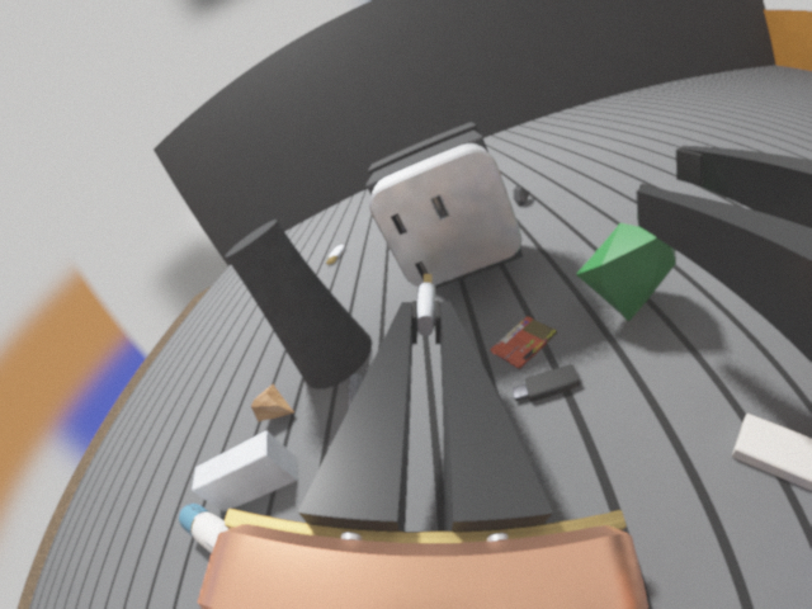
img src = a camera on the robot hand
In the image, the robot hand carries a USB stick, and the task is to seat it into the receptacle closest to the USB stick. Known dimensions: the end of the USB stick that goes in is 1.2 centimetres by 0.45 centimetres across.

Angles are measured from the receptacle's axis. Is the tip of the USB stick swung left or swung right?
It's swung right.
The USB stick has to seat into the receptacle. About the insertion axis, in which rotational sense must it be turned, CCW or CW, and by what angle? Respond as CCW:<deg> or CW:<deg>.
CCW:23
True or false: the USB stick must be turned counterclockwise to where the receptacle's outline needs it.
True
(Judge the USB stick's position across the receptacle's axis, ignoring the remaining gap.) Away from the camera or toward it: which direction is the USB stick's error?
Away from the camera.
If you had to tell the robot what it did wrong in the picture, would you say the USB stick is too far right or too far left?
I'd say it's too far right.
